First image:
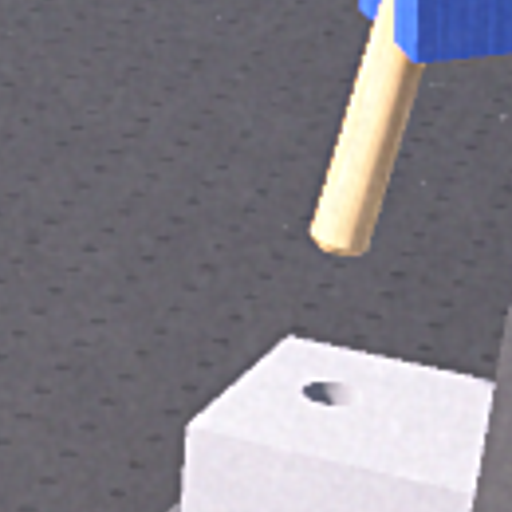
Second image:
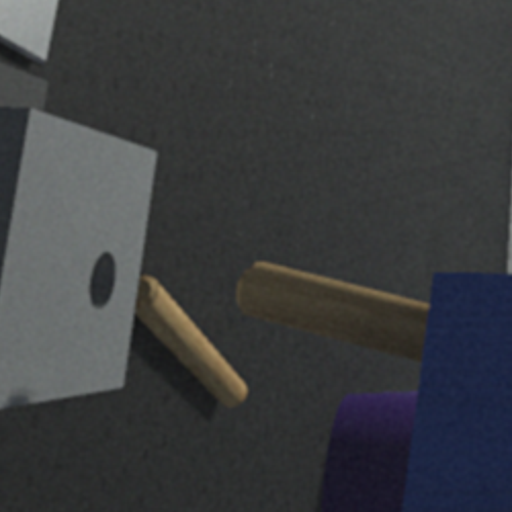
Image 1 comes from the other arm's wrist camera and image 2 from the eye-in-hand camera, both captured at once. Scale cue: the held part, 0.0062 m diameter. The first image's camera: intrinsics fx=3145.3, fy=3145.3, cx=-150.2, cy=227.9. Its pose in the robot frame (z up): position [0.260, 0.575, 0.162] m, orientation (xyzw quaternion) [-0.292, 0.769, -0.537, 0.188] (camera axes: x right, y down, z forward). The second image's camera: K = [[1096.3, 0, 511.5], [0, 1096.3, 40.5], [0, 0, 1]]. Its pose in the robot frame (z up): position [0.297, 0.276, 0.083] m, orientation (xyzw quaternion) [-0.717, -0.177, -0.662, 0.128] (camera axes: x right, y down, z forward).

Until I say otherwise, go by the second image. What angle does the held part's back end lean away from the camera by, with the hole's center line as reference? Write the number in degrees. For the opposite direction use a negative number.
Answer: -9

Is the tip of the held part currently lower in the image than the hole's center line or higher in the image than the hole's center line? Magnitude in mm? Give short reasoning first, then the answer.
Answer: Tip at (245, 286), hole at (103, 280)
Gap along the axis ≈ 16.8 mm
Pushed straight in, it lands at (106, 276)
Its miss has a component of 4.7 px up in the image
Scale that way ≈ 8.83 px/mm
Offset = 4.7 / 8.83 = 0.5 mm
So: Higher, 0.5 mm
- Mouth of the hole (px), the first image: (332, 393)
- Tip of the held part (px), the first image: (336, 249)
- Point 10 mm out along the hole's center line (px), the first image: (339, 308)
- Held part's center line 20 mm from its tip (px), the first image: (391, 72)
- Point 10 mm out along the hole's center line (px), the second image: (186, 286)
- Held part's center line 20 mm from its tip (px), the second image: (404, 327)
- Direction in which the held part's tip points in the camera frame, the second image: [-0.95, -0.17, 0.28]
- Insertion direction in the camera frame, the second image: [-0.99, -0.05, 0.09]
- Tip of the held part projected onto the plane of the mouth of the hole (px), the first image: (324, 393)
